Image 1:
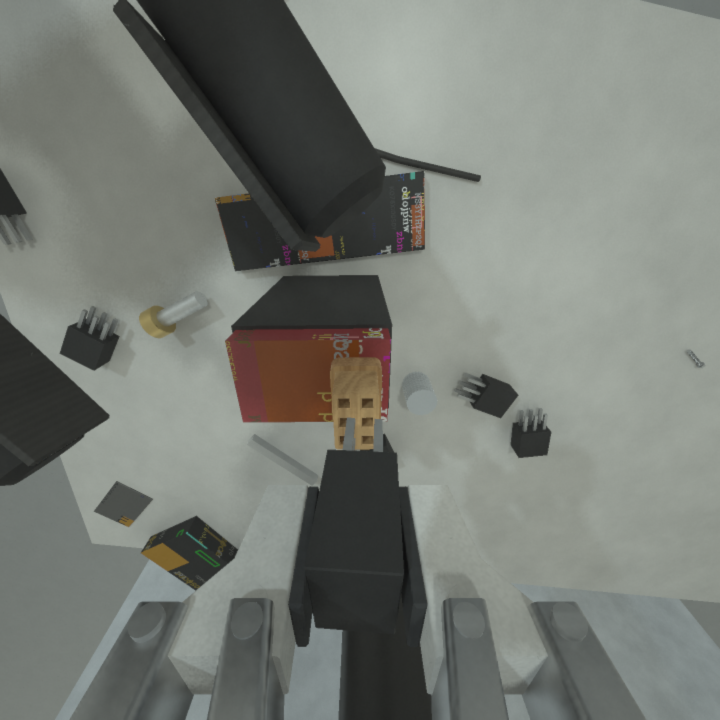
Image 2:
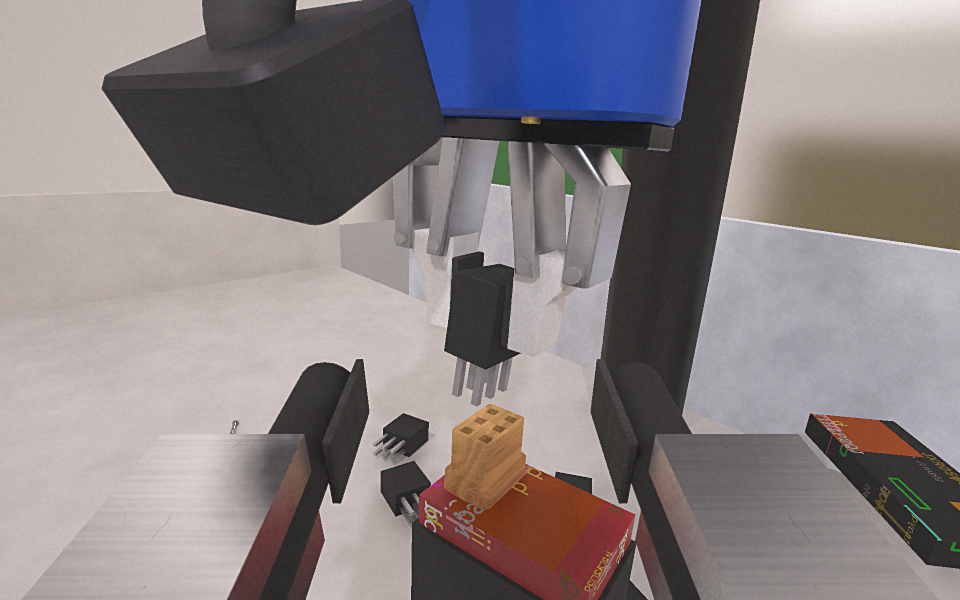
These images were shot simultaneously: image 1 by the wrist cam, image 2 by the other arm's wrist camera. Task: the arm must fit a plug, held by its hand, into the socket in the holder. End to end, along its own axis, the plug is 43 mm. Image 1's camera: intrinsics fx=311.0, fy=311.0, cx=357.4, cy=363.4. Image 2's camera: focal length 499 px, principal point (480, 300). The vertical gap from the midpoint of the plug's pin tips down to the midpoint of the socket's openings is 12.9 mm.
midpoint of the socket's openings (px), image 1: (356, 423)
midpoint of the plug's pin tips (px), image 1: (364, 441)
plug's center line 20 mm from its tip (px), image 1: (360, 499)
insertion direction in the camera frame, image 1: [0.00, -0.45, 0.89]
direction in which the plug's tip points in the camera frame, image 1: [0.06, -0.52, 0.85]
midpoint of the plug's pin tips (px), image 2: (480, 392)
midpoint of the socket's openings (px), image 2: (489, 423)
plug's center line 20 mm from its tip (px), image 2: (488, 338)
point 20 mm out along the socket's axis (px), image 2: (492, 372)
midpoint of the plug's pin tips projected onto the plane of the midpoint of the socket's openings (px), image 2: (478, 424)
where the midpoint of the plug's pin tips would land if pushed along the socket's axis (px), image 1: (363, 415)

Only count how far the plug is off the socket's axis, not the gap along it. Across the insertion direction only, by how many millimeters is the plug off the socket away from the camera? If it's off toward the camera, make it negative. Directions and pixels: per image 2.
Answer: -1.2 mm

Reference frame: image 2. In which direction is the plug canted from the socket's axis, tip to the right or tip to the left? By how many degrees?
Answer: 5 degrees left

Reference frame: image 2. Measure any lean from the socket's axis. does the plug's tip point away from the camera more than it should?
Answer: no
